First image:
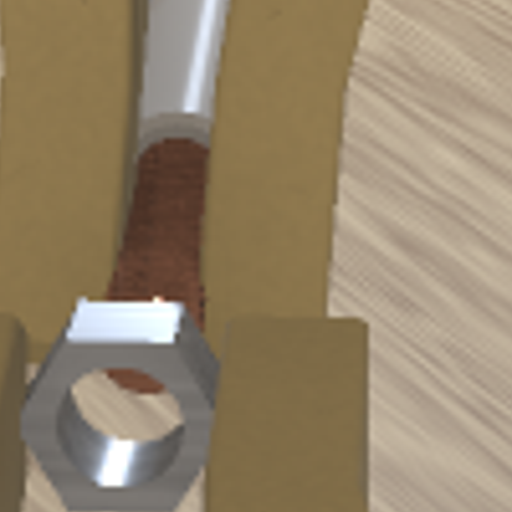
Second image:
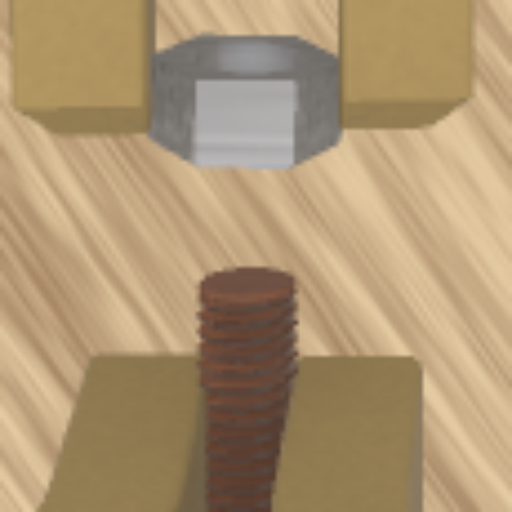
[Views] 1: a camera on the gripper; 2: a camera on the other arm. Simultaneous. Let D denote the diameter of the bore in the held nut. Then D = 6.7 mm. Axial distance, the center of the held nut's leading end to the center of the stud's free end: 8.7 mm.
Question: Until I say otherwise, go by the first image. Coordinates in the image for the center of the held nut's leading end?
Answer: [133, 384]

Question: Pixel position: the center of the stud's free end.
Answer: [147, 348]

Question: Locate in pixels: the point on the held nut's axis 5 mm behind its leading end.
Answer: [120, 426]

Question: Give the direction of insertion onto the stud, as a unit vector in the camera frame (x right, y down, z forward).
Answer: [0.01, -0.21, 0.98]

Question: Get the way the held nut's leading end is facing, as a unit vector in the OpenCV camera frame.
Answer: [0.06, -0.17, 0.98]

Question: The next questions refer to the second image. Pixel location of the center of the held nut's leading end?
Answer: [244, 144]

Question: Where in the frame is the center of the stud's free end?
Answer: [247, 281]

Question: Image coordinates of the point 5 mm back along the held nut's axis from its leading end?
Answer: [247, 58]

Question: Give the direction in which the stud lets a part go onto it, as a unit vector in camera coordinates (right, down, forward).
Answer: [0.00, 1.00, 0.04]

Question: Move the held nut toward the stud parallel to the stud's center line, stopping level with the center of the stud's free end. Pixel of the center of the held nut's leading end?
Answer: [245, 293]

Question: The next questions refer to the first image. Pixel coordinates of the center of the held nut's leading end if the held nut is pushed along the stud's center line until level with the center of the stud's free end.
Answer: [147, 309]

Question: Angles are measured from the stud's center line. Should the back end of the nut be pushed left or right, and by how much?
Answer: Right, 3°

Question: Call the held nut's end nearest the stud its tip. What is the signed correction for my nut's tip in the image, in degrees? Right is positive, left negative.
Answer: -3°

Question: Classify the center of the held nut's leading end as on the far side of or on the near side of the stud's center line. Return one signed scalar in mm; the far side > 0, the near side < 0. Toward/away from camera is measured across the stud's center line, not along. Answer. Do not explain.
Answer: -2.4

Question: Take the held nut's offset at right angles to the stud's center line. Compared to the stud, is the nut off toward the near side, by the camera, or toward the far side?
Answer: Toward the near side, 2.4 mm.

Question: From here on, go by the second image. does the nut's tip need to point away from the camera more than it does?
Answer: no

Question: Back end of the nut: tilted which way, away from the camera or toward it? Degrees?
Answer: Toward the camera, 3°
